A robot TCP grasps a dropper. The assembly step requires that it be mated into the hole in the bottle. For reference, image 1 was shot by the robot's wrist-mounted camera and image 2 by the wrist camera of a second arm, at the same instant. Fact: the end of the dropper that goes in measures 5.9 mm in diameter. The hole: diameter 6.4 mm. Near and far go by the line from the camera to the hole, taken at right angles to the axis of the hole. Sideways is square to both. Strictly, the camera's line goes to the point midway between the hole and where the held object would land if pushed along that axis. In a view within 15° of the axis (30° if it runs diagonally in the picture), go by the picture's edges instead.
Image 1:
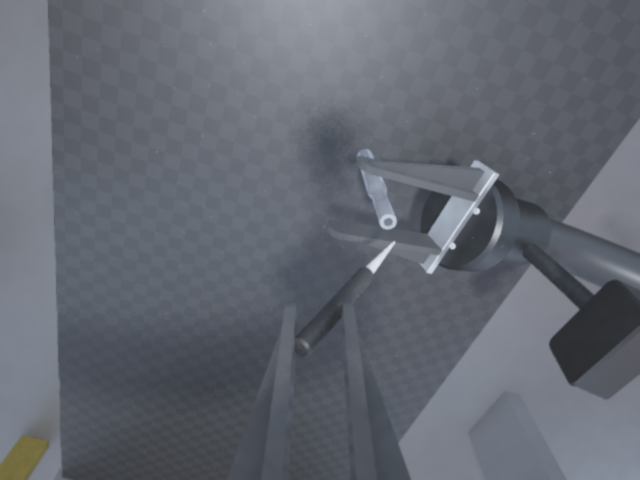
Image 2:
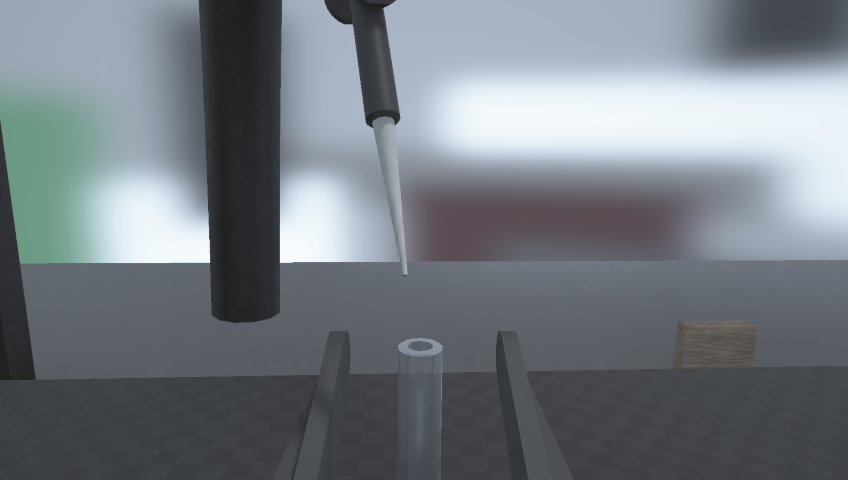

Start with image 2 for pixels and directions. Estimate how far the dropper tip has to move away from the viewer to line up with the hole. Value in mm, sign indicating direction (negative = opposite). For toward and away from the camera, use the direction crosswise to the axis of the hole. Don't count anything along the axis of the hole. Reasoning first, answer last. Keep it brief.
Image 2: tip at [405, 275], hole at [420, 345]
Image 1: tip at [394, 242], hole at [388, 222]
Let g be the gap along the axis, d the offset away from image 2's camera, and s the offset to the right in image 2
s ≈ -3.8 mm
In image 2 it looks 16.5 mm out along the axis: 0.93 g + 0.38 d + 0.01 s = 16.5
In image 1 it looks 13.0 mm out along the axis: 0.48 g - 0.6 d - 0.64 s = 13.0
Solving: g = 18.8 mm, d = -2.6 mm
So: 2.6

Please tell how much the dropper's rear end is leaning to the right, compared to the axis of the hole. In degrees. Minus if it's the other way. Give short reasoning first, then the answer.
Tip at [405, 275]
50 mm back along its center line: [379, 96]
If it were straight, that would be at [406, 56]
The difference has a component of 30.2 px to the left
At about 4.09 px/mm, that's 30.2 / 4.09 = 7.4 mm
Its rear end leans asin(7.4 / 50) = 9° that way, so its tip points to the right
So: -9

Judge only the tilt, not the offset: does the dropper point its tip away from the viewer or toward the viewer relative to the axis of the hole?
toward

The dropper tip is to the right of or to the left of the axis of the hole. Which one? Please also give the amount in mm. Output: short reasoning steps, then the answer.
Tip at [405, 275], hole at [420, 345]
Gap along the axis ≈ 18.9 mm
Pushed straight in, it lands at [404, 349]
Its miss has a component of 15.4 px to the left
Scale that way ≈ 4.03 px/mm
Offset = 15.4 / 4.03 = 3.8 mm
So: 3.8 mm left

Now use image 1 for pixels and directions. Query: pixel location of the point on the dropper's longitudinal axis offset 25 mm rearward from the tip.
[378, 259]

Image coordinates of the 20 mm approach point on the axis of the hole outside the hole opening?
[393, 236]

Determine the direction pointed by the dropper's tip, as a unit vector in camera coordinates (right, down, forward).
[0.51, -0.40, 0.77]

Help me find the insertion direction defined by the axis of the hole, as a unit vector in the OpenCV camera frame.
[0.00, -0.50, 0.87]

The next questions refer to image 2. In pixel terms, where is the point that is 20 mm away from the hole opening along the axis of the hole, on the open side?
[421, 268]

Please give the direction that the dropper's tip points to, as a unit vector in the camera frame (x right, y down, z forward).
[0.15, 0.94, -0.31]

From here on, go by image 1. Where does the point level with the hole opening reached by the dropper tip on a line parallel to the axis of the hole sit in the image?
[389, 228]
